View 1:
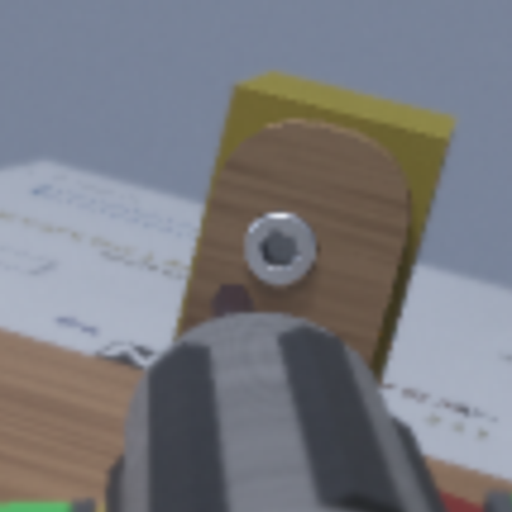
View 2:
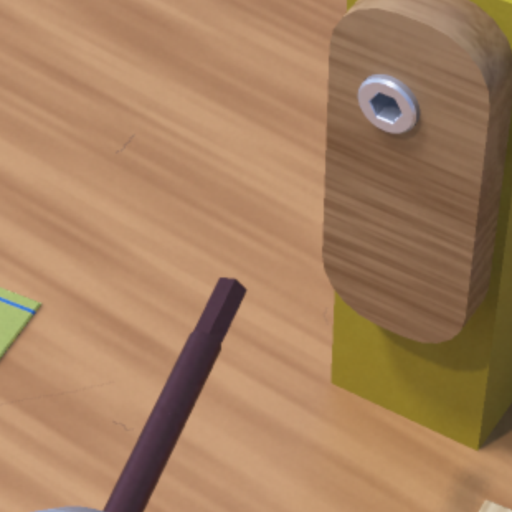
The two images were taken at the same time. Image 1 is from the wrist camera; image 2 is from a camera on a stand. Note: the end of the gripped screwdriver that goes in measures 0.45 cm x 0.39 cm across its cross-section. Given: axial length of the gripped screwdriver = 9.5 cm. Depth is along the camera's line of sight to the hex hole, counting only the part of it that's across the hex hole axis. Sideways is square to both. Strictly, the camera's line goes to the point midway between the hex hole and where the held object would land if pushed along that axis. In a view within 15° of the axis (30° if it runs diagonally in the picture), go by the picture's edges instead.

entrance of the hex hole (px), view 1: x=279, y=250
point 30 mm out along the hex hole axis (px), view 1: x=246, y=287
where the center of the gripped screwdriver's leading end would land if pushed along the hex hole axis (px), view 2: x=384, y=106
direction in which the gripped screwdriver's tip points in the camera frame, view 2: [0.36, -0.75, 0.55]
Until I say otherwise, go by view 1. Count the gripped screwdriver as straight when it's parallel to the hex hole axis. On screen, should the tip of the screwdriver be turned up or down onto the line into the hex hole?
down
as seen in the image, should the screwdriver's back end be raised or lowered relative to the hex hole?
it should be raised.
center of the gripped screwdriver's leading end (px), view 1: x=232, y=301
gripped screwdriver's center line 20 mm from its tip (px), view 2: x=176, y=401
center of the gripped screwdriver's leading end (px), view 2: x=232, y=287
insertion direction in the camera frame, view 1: [0.18, -0.31, 0.94]
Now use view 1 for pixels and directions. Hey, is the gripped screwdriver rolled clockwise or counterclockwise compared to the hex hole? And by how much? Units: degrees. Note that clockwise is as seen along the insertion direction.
14° counterclockwise
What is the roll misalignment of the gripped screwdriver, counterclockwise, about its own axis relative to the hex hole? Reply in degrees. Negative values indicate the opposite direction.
14
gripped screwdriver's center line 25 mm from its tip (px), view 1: x=243, y=367
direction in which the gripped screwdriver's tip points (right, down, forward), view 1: [-0.01, -0.39, 0.92]
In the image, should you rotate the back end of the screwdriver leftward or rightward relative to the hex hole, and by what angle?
Leftward, 11°
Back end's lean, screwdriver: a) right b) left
a
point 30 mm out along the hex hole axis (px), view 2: x=274, y=239
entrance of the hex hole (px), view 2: x=385, y=107
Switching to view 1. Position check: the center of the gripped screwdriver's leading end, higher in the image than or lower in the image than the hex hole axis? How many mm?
0.3 mm higher
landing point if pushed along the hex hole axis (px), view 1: x=278, y=248
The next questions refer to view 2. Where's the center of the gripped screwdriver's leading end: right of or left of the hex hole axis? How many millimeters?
0.2 mm left
